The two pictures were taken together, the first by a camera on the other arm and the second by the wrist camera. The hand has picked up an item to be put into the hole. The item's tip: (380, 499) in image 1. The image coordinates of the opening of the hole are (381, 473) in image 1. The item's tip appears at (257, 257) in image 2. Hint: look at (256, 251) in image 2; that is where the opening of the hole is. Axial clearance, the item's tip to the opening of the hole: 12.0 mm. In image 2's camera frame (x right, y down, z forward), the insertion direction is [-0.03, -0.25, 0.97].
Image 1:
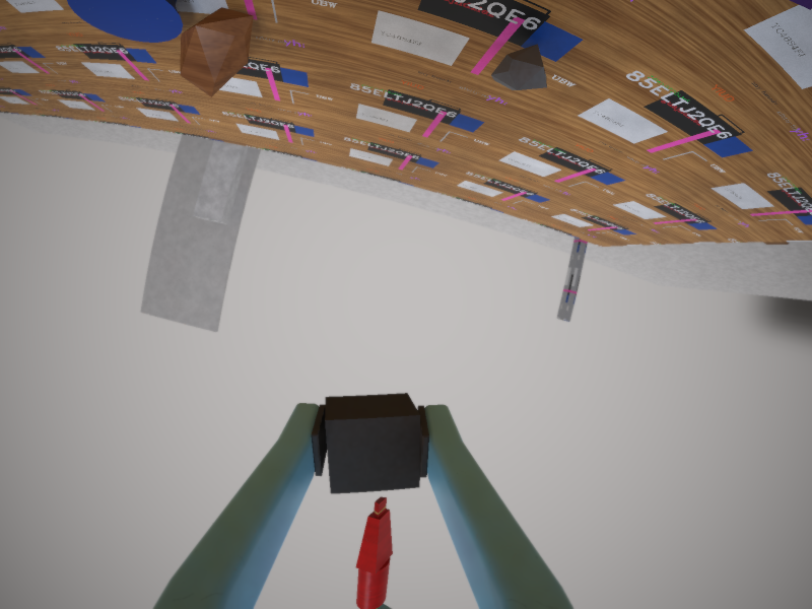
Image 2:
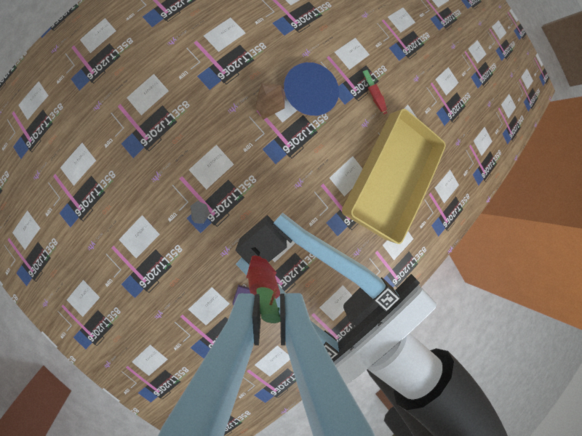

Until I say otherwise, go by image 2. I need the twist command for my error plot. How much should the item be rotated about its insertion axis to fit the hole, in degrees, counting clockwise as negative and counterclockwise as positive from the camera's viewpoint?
-31°

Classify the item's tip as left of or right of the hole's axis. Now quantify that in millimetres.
2 mm right

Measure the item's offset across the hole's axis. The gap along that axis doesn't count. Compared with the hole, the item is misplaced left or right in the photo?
Right

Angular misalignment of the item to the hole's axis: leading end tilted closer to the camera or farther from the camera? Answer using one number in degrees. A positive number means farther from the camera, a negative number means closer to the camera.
+2
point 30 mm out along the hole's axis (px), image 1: (383, 532)
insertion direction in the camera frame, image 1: [-0.01, -1.00, -0.10]
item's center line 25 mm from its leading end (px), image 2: (260, 271)
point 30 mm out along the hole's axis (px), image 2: (253, 267)
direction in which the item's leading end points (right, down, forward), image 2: [-0.18, -0.24, 0.95]
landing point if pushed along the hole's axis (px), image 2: (258, 251)
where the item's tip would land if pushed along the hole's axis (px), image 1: (379, 474)

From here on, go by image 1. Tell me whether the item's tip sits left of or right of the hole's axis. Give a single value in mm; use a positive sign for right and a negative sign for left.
-1

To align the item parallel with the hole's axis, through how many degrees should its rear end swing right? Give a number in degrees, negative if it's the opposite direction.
+6

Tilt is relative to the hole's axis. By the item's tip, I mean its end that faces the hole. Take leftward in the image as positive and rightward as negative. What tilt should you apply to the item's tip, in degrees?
6°
